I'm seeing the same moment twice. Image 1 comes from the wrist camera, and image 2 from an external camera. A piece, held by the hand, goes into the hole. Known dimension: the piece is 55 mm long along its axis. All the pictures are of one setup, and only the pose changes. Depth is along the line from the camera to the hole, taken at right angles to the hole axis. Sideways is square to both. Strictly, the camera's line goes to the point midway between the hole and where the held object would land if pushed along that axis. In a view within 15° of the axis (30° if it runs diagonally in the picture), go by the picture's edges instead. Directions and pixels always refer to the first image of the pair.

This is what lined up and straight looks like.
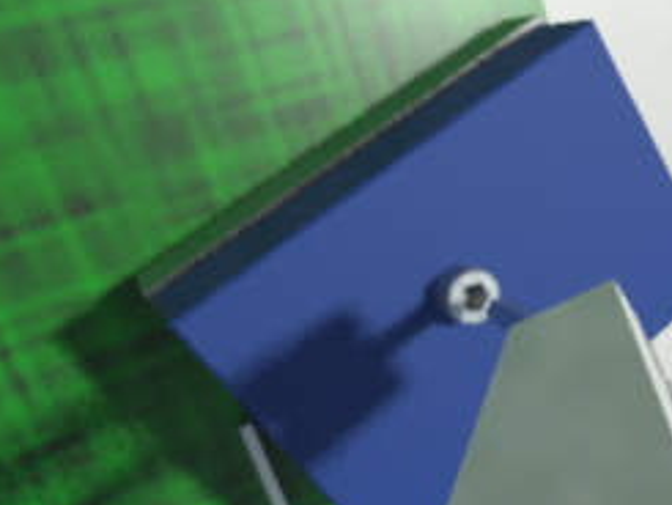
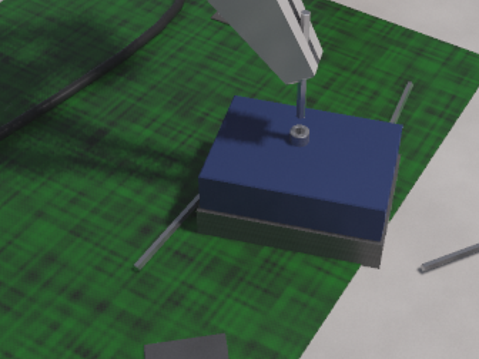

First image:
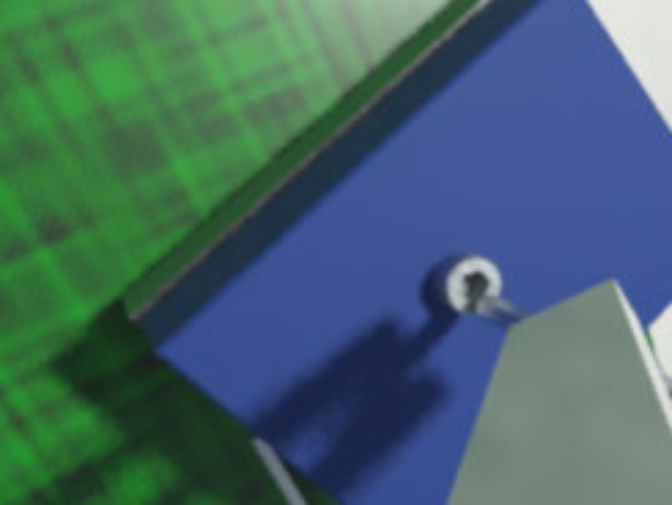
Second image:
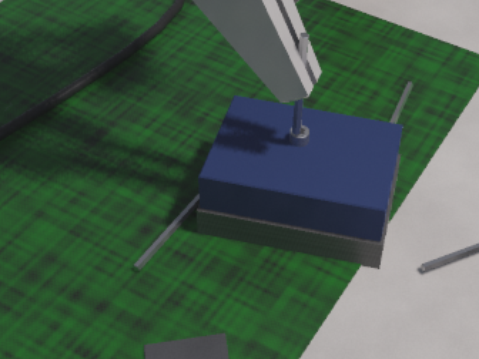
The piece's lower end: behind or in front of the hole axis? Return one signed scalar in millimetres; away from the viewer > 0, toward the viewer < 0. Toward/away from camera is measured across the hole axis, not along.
2
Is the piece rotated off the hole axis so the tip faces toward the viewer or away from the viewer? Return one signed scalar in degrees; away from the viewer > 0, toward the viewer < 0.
-3
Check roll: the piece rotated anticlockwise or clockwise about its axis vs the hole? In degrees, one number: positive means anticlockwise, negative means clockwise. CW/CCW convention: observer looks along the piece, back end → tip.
3
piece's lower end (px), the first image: x=486, y=306

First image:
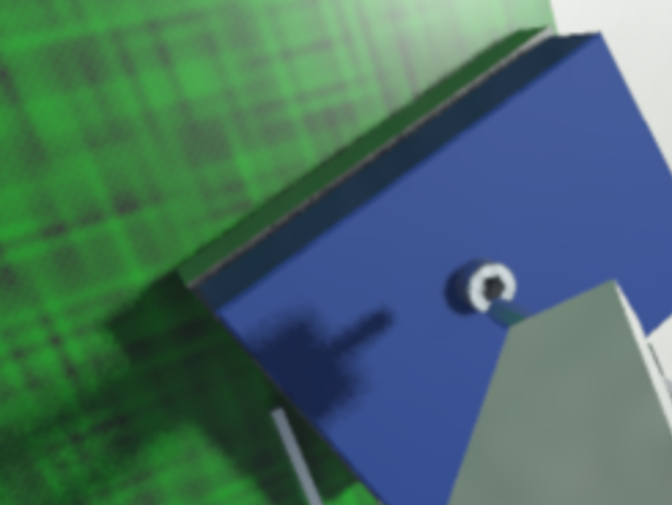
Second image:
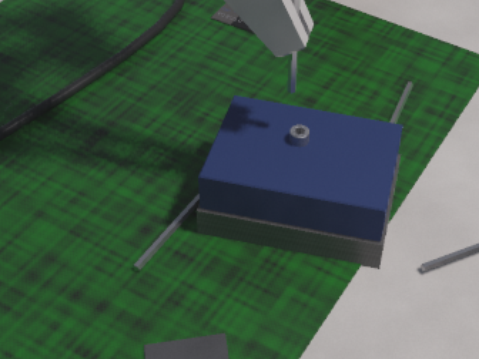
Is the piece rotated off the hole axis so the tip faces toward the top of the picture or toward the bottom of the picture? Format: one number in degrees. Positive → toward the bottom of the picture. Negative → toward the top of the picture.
0
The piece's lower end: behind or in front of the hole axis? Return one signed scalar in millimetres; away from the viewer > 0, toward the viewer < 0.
-7
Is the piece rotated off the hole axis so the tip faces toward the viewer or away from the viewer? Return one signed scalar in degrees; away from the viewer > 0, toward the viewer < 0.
0
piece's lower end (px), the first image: x=497, y=309

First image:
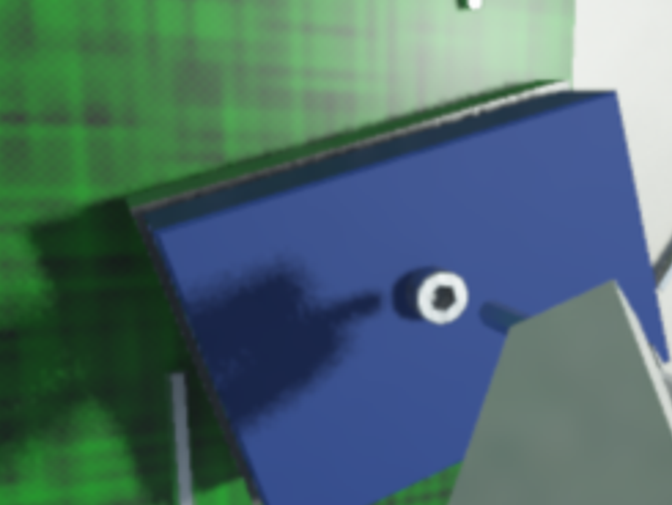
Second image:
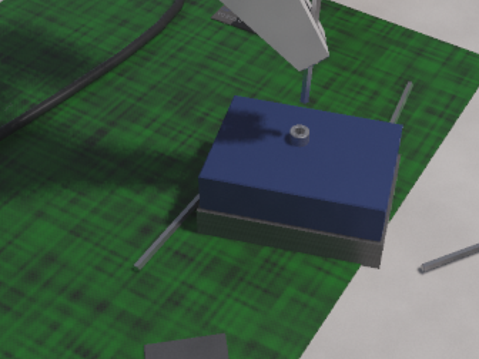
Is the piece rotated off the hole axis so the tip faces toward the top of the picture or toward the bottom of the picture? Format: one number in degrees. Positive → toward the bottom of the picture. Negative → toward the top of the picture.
2
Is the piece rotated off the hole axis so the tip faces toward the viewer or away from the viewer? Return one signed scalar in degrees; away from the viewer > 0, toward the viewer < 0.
-2
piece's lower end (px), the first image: x=489, y=312

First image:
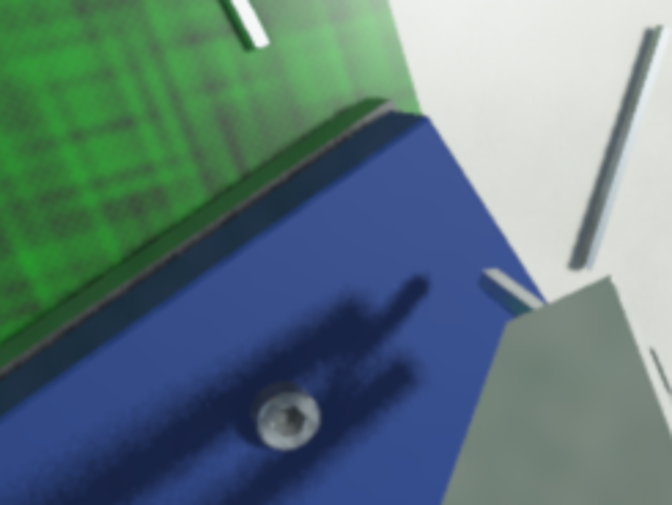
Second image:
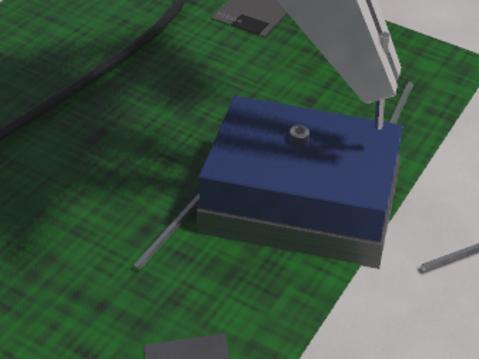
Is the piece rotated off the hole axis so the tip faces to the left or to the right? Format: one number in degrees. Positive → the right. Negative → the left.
-2
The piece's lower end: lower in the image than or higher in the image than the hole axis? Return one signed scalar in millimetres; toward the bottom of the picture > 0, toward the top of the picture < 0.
-20
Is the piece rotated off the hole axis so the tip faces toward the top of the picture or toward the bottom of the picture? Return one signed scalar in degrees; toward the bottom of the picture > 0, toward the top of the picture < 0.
-8
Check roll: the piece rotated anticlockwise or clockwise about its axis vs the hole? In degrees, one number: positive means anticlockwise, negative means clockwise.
1
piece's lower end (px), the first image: x=488, y=280

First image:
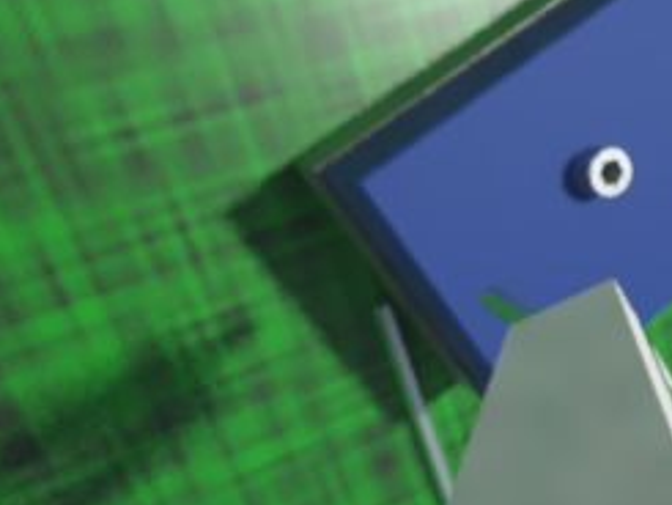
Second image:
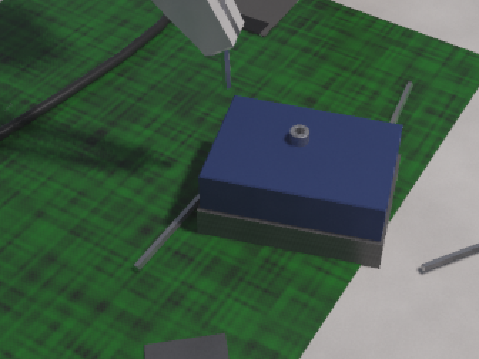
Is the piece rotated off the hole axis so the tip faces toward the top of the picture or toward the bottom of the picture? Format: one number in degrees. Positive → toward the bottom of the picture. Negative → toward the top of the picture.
-3
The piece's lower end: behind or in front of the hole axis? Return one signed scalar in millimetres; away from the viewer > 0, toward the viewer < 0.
-23
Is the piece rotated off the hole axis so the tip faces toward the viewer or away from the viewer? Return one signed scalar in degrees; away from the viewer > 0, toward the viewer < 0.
-2
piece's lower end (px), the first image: x=491, y=297
